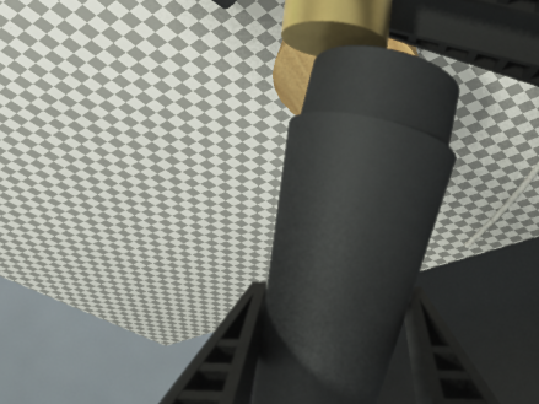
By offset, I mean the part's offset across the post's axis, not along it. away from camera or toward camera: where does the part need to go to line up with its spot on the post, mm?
toward camera, 5.2 mm
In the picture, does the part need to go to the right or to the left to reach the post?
It needs to go to the left.
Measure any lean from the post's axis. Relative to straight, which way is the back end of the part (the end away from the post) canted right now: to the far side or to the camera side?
Camera side
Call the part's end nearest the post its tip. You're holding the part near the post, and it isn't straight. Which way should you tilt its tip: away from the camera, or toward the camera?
toward
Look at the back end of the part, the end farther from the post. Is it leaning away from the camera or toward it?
Toward it
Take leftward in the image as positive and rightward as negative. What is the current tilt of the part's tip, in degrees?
-7°
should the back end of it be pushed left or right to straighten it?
right
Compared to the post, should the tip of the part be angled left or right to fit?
Left.
